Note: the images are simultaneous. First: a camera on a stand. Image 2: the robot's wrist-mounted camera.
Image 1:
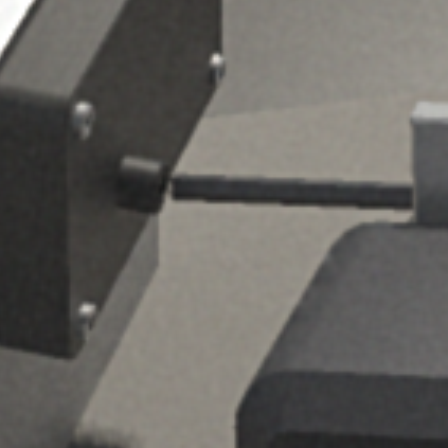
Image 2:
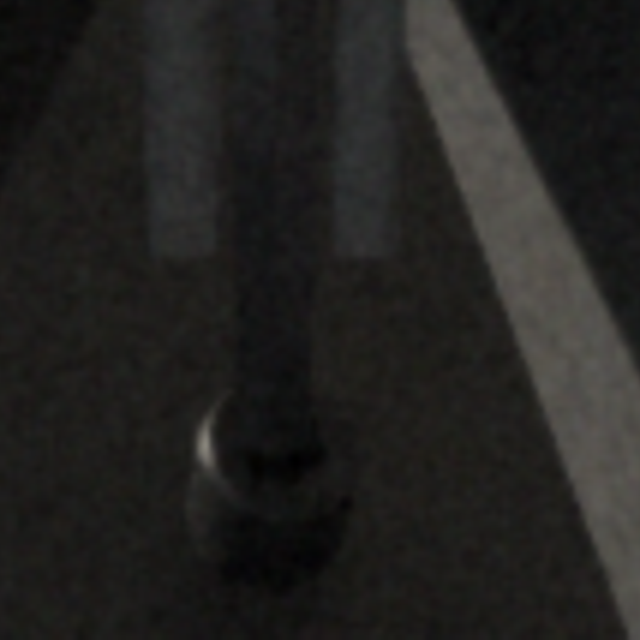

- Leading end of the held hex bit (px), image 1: x=172, y=187
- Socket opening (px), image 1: x=162, y=189
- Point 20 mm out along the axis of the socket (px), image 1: x=292, y=213
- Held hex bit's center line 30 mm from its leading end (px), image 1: x=370, y=195
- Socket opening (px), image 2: x=282, y=442
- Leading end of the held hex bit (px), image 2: x=273, y=426
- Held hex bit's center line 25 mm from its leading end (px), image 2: x=275, y=63
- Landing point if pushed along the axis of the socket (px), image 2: x=268, y=445
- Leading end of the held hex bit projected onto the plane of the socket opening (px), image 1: x=162, y=185

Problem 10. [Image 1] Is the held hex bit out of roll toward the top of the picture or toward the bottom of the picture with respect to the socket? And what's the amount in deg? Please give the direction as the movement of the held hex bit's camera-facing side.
Up, 15.6 degrees

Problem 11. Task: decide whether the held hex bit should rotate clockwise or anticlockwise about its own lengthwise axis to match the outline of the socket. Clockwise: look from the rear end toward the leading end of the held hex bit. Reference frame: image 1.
Anticlockwise

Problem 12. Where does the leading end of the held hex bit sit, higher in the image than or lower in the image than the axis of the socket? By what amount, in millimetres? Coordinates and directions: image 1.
Higher, 0.5 mm

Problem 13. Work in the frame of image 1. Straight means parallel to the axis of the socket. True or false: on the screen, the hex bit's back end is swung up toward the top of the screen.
True

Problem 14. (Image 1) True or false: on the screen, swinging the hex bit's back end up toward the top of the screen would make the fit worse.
True
